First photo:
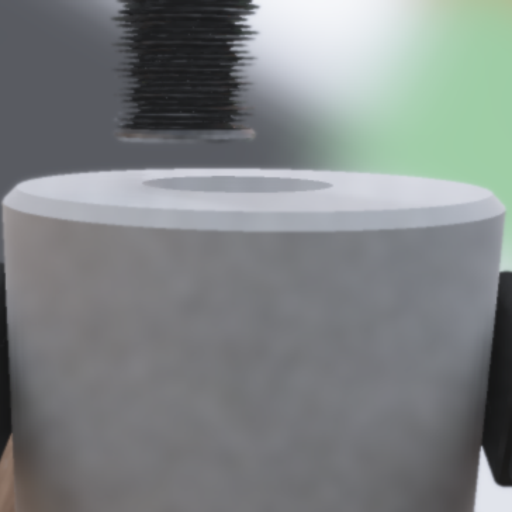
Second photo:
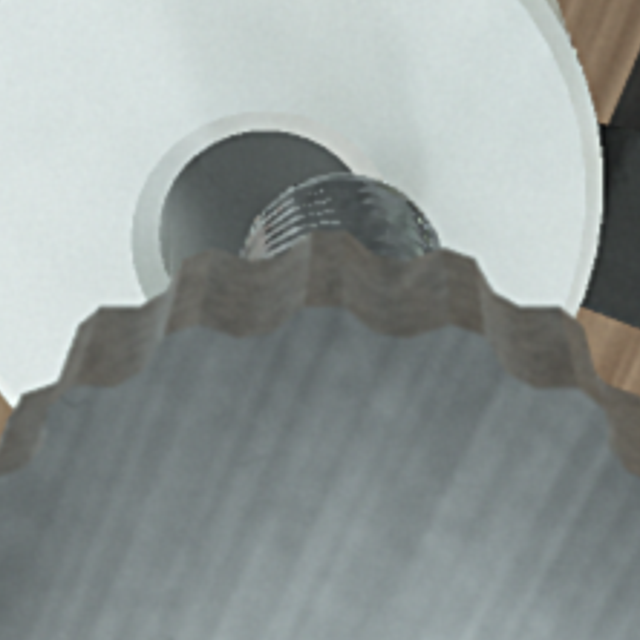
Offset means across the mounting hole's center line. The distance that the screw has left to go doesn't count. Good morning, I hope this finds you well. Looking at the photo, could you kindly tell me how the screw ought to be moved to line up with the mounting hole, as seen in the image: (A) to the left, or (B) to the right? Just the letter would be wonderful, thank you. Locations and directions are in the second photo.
A
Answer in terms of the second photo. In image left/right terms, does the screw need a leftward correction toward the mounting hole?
Yes
